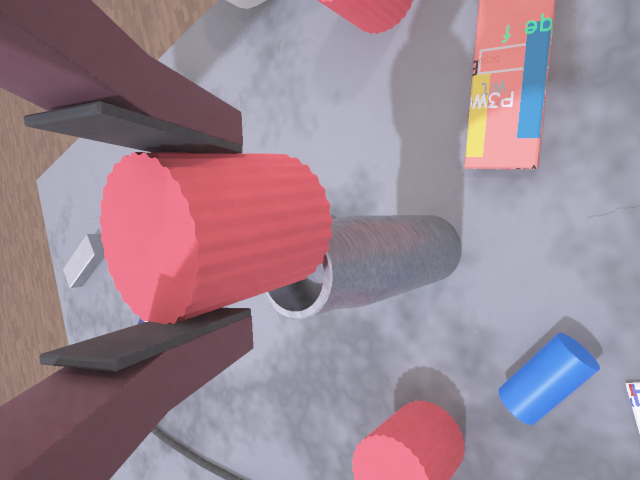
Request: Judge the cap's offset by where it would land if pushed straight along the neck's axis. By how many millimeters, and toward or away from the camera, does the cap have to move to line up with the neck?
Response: 1.1 mm away from the camera.
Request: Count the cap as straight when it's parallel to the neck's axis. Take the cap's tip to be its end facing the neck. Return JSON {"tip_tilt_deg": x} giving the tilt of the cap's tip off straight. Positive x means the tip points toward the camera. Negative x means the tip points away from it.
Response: {"tip_tilt_deg": 2}
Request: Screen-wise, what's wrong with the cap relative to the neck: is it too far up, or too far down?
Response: It's too far up on the screen.
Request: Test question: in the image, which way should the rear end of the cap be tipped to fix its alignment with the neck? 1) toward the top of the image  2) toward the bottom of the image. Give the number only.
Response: 1
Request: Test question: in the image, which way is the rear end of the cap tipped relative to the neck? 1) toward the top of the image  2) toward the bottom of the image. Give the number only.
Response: 2
